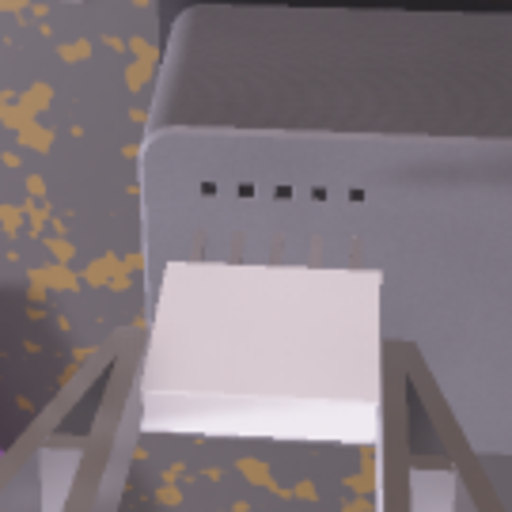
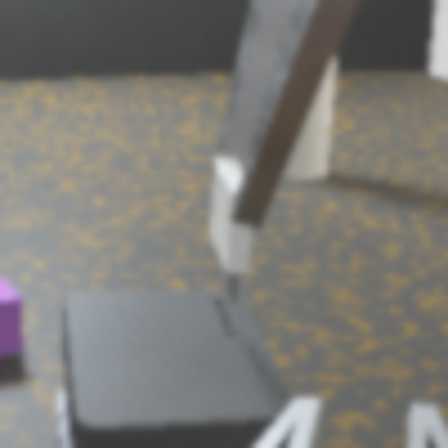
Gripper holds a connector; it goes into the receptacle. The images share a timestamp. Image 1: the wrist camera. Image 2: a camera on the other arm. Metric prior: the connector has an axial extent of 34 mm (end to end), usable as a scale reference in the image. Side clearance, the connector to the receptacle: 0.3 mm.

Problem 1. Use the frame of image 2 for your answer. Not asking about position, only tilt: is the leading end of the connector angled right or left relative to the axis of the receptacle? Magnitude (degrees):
0°

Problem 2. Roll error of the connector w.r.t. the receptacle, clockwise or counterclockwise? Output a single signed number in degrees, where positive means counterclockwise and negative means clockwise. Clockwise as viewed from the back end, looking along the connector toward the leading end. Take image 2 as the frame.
0

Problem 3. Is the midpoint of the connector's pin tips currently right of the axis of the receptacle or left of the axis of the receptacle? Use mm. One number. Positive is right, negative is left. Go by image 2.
0

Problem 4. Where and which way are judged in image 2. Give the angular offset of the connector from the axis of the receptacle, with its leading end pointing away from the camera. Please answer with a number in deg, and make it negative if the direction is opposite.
0

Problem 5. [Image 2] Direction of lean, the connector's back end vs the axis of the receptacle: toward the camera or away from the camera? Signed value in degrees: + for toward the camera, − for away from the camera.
0

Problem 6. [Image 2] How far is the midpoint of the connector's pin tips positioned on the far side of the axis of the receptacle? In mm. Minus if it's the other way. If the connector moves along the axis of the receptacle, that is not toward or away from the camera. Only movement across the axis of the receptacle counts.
0
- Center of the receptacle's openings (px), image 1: (283, 193)
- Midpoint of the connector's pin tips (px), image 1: (278, 237)
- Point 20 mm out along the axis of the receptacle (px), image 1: (274, 282)
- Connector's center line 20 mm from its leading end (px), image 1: (267, 335)
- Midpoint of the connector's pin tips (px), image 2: (226, 286)
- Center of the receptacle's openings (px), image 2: (224, 317)
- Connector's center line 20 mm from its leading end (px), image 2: (230, 222)
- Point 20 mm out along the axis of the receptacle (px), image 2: (228, 255)
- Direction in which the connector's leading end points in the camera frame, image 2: [-0.11, 0.91, 0.41]
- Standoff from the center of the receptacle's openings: 10 mm
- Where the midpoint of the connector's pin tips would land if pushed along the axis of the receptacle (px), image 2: (224, 317)
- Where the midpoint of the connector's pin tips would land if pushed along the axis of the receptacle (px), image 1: (283, 193)

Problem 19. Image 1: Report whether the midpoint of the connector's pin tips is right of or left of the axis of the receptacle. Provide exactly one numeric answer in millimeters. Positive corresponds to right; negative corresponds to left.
0

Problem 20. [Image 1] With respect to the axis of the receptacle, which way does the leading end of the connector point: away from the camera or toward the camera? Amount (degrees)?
0°
